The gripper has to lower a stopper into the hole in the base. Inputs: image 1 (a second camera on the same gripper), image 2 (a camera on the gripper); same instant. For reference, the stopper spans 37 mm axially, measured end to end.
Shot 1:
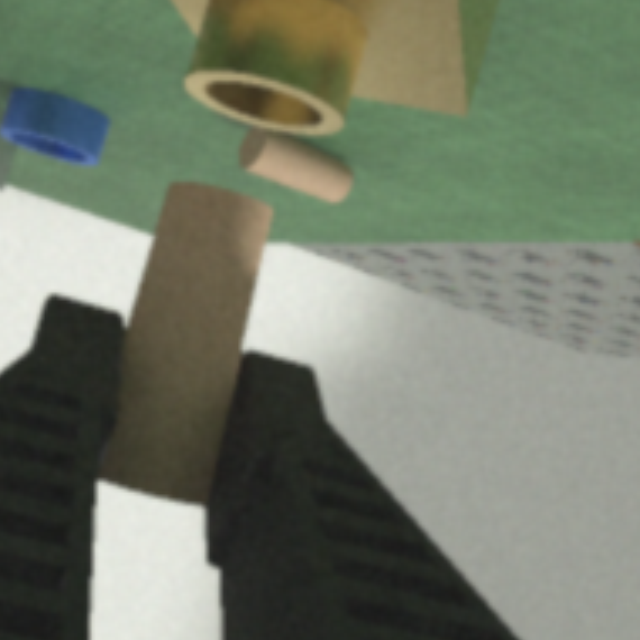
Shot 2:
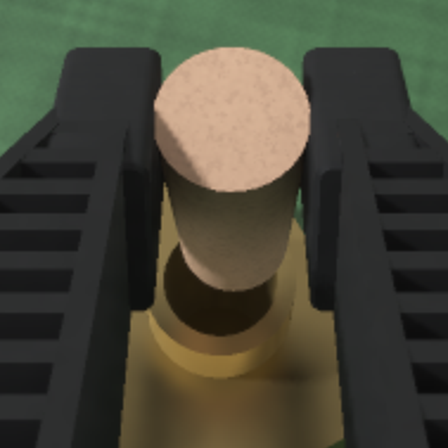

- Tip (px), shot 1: (220, 199)
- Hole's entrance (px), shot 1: (263, 104)
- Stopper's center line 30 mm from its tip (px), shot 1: (158, 435)
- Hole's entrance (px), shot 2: (220, 279)
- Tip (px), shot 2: (234, 238)
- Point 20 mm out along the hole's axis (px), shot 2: (221, 225)
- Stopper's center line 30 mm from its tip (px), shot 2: (232, 143)
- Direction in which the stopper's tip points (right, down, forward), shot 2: [0.01, 0.48, 0.88]
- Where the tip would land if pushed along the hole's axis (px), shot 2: (232, 271)
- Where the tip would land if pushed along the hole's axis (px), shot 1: (248, 102)

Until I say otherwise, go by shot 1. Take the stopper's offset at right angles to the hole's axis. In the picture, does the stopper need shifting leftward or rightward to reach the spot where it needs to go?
It needs shifting rightward.

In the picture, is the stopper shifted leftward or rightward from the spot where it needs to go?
It's shifted leftward.

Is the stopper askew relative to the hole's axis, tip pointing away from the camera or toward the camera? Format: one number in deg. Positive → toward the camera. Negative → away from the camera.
-1

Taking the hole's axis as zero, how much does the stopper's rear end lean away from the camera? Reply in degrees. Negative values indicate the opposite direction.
-1

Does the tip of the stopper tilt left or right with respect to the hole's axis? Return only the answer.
Left
